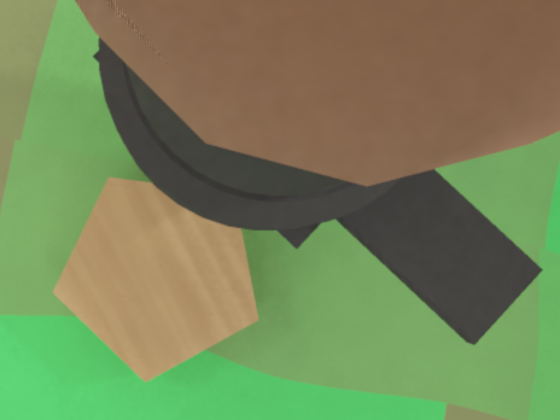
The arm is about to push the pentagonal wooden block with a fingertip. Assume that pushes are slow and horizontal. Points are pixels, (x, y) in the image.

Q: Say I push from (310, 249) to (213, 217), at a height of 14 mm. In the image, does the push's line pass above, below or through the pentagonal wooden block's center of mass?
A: Above it

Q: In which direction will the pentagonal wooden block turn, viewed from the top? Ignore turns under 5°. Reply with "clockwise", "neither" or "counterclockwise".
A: counterclockwise
